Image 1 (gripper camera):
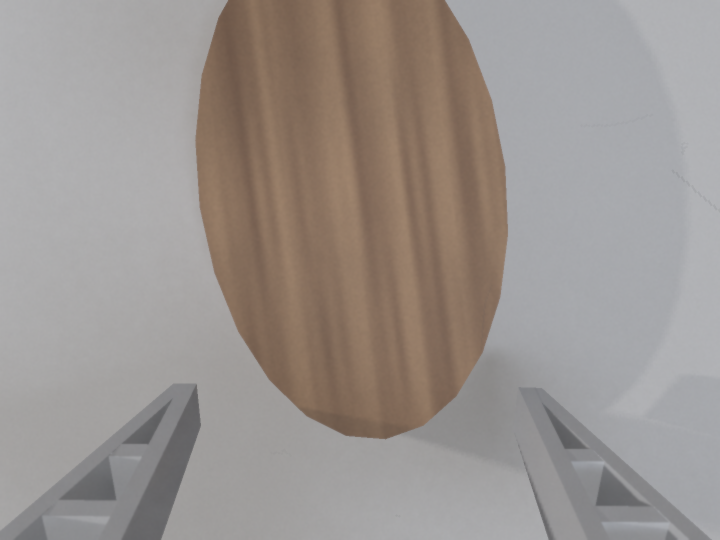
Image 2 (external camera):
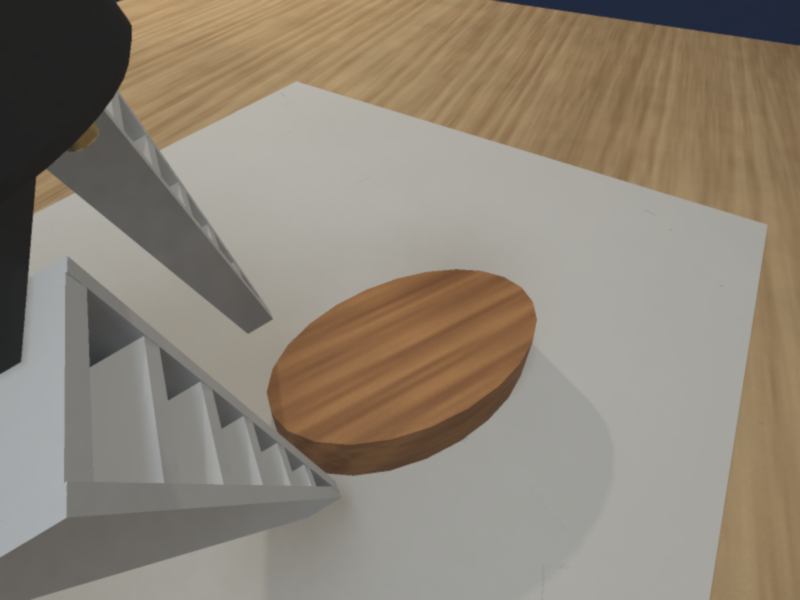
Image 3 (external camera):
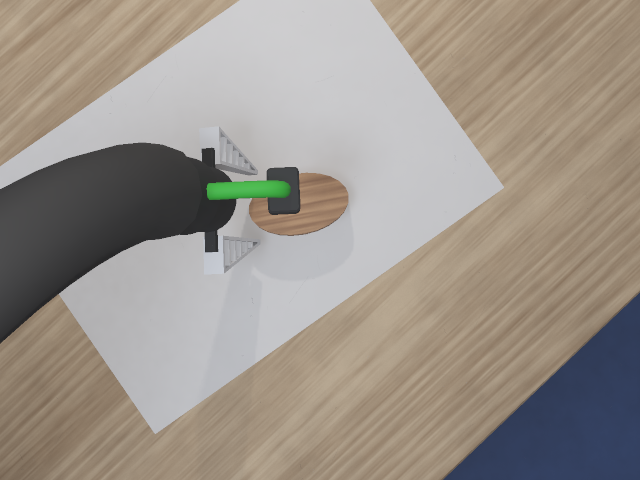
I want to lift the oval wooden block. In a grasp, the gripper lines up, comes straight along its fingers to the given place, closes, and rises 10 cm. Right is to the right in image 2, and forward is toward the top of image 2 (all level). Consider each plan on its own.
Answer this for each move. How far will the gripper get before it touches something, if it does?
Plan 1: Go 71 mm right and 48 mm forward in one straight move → About 25 mm
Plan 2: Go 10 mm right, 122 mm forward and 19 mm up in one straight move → About 10 mm
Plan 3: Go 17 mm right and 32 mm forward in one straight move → About 12 mm
